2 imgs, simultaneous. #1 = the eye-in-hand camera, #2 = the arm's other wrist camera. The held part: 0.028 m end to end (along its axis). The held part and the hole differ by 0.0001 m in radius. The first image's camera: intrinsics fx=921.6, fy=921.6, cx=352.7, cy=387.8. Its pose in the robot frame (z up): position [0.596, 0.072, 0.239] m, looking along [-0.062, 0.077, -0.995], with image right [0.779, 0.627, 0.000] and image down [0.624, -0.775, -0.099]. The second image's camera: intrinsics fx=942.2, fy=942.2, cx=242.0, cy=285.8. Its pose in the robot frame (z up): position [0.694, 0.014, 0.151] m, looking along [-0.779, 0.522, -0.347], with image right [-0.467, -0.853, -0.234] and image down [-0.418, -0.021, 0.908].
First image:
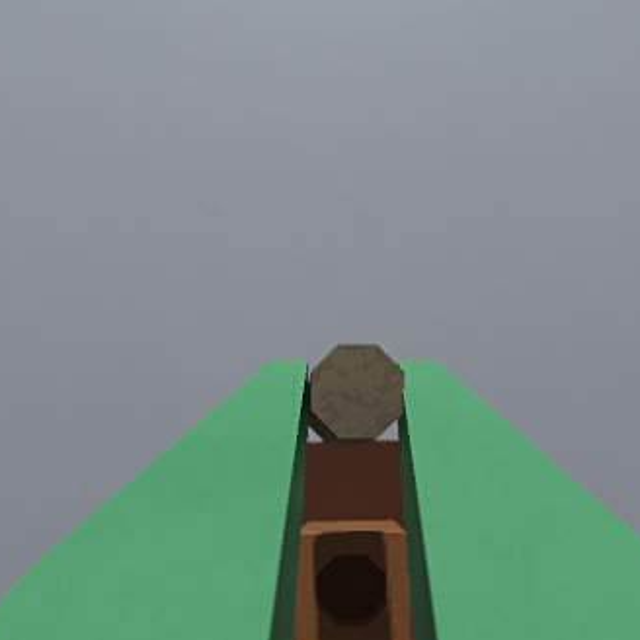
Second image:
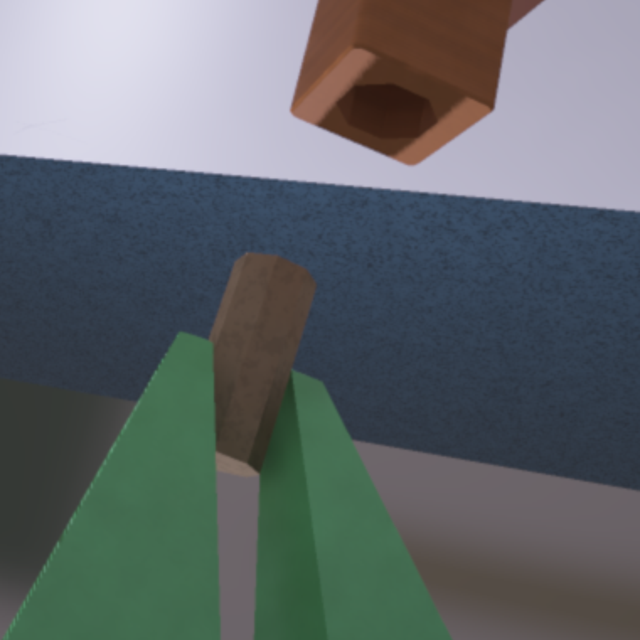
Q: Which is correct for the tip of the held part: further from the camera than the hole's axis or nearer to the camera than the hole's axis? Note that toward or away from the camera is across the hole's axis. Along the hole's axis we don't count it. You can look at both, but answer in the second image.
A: Further
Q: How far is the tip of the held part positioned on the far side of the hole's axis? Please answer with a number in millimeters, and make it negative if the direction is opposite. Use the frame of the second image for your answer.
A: 26.5
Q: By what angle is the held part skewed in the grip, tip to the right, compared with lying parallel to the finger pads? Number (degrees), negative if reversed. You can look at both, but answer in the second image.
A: 3.9
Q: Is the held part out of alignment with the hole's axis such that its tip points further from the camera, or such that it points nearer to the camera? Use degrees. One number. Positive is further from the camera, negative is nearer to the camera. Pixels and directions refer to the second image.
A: 1.5
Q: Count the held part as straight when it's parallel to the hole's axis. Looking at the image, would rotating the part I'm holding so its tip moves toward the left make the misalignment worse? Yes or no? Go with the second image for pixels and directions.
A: No
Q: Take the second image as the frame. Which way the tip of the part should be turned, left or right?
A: It should be turned to the left.
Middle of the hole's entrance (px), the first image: x=351, y=590
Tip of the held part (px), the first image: x=344, y=408
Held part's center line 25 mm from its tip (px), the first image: x=356, y=393
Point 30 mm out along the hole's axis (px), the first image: x=350, y=619
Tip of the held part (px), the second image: x=276, y=273
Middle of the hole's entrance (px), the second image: x=386, y=112
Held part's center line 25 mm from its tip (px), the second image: x=222, y=439
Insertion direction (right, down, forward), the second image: [0.23, -0.91, 0.35]
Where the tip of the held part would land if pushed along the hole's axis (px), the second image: x=295, y=194
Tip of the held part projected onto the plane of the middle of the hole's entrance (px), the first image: x=344, y=414
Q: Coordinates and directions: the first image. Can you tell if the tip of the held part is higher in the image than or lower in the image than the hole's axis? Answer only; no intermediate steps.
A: Higher
